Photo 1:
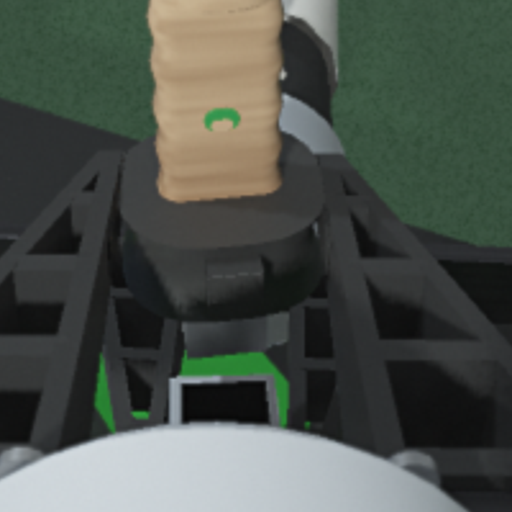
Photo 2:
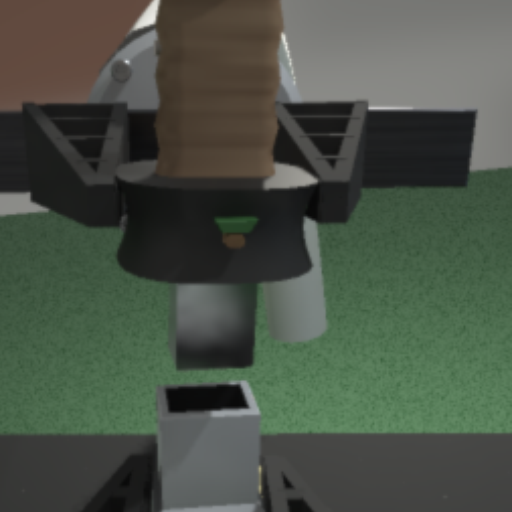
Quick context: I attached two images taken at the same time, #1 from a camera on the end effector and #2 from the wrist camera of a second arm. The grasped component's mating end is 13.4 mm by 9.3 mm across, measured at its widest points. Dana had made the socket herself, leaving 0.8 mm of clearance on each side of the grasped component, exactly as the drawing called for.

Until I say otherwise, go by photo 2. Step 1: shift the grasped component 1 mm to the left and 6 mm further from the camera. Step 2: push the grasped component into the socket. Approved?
No. Turn the grasped component 4° clockwise, as seen from its back end. Then make that move, and guide it straight in.
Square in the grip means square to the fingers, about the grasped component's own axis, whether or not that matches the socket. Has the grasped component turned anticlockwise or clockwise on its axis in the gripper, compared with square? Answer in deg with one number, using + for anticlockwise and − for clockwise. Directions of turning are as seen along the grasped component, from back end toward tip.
7
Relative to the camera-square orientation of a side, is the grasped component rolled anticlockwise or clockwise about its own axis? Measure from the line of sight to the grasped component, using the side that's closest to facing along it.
Anticlockwise
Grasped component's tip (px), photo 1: (223, 335)
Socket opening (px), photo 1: (224, 407)
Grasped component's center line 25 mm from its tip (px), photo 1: (220, 217)
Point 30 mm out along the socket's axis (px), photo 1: (226, 270)
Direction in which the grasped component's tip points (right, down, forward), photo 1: [0.02, 0.89, 0.45]
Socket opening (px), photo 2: (206, 397)
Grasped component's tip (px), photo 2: (209, 359)
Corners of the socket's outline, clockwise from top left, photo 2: (164, 387), (240, 383), (250, 408), (168, 413)
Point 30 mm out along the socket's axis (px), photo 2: (205, 241)
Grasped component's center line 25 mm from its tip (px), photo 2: (213, 217)
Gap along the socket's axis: 10 mm
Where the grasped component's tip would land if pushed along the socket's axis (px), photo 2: (209, 412)
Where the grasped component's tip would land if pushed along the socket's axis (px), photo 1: (223, 379)
